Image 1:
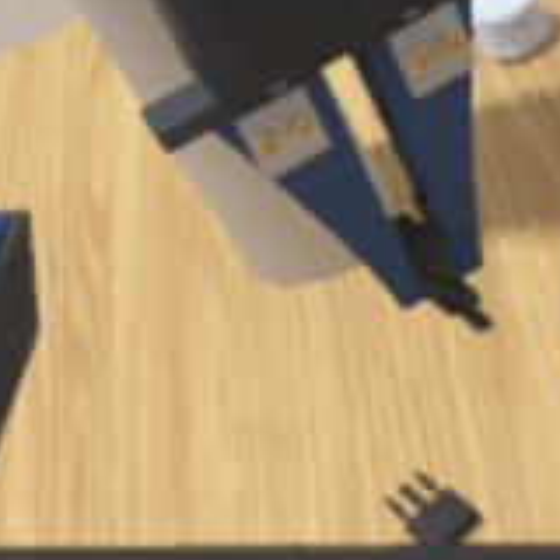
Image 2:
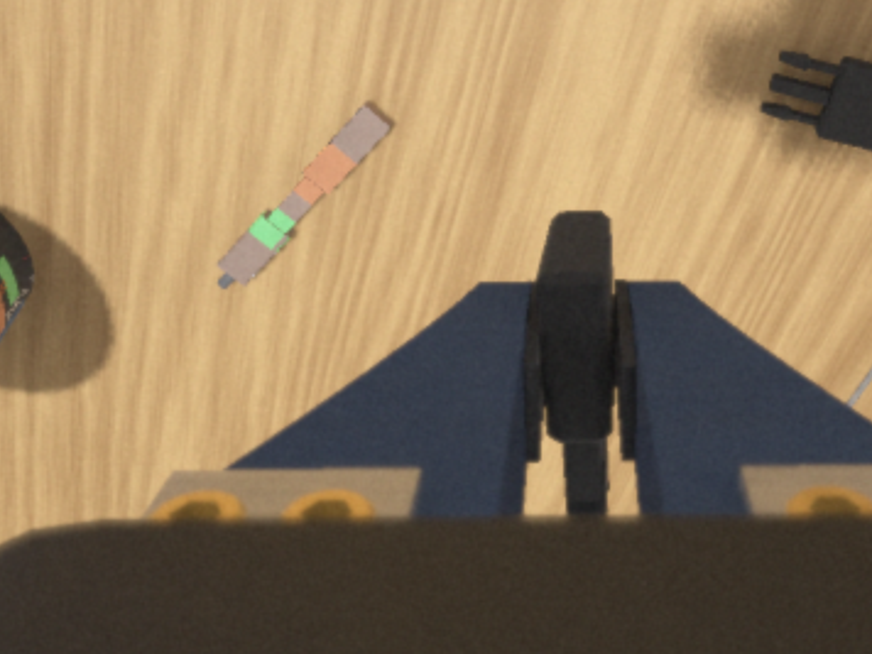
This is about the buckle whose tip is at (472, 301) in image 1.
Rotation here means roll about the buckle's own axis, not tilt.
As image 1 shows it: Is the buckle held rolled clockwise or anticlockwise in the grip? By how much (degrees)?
anticlockwise, 3°
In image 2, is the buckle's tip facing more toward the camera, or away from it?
away
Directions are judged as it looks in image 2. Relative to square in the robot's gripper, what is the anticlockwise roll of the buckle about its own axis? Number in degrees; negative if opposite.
-3
